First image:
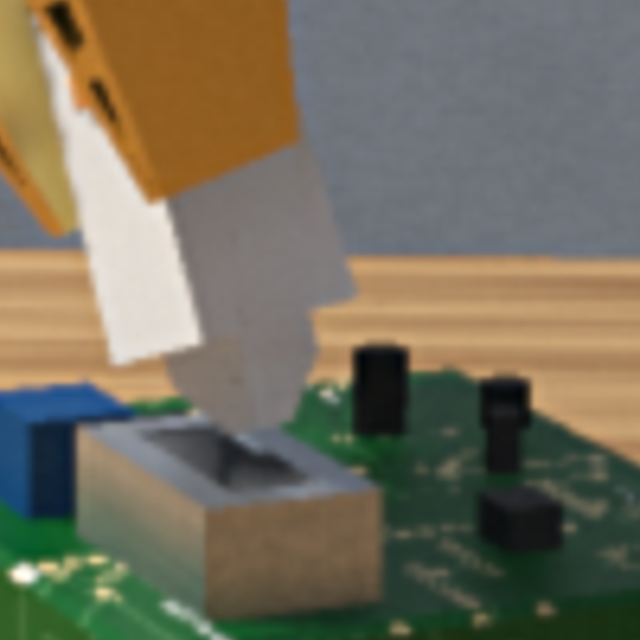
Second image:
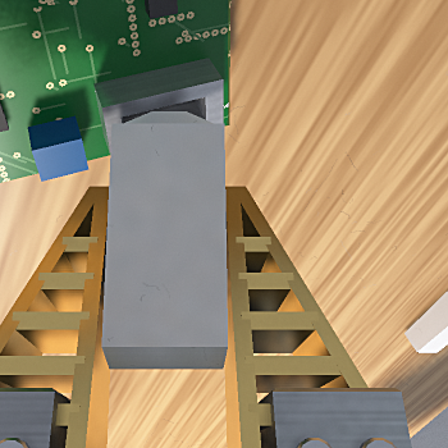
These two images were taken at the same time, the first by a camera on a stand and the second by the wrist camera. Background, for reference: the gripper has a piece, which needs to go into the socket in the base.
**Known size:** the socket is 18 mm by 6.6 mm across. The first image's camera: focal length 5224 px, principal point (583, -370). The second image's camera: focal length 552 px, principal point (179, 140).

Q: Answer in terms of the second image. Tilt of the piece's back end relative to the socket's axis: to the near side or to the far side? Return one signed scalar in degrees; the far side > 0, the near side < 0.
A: 5

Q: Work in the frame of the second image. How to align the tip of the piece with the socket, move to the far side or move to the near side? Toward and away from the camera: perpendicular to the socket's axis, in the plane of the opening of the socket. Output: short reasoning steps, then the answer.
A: The second image: tip at (169, 115), socket at (166, 120)
The first image: tip at (261, 428), socket at (226, 457)
Let g be the gap along the axis, d the offset away from the second image's camera, and s the offset to the right in the second image
s ≈ 1.0 mm
In the second image it looks -0.6 mm out along the axis: 0.66 g + 0.75 d = -0.6
In the first image it looks 2.1 mm out along the axis: 0.97 g - 0.16 d - 0.2 s = 2.1
Solving: g = 2.0 mm, d = -2.5 mm
Answer: Far side

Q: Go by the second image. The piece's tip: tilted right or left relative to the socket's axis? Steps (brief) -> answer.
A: Tip at (169, 115)
30 mm back along its center line: (167, 248)
If it were straight, that would be at (221, 222)
The difference has a component of 61.2 px left
At about 5.93 px/mm, that's 61.2 / 5.93 = 10.3 mm
Its back end leans asin(10.3 / 30) = 20° that way, so its tip points right
Answer: Right

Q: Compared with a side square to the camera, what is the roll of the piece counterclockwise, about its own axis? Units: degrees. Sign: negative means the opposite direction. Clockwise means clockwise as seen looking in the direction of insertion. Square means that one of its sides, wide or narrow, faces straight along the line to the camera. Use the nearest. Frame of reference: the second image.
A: 1
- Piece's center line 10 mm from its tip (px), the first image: (226, 301)
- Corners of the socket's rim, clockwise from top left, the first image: (141, 433), (220, 424), (314, 481), (233, 490)
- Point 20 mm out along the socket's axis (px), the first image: (230, 197)
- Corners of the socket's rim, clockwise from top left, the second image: (122, 118), (206, 98), (206, 121), (126, 141)
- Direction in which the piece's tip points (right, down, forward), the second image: [0.00, -0.79, 0.62]
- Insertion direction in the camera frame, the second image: [-0.30, -0.63, 0.72]
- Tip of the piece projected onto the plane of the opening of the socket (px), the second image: (166, 109)
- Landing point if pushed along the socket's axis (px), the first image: (260, 454)
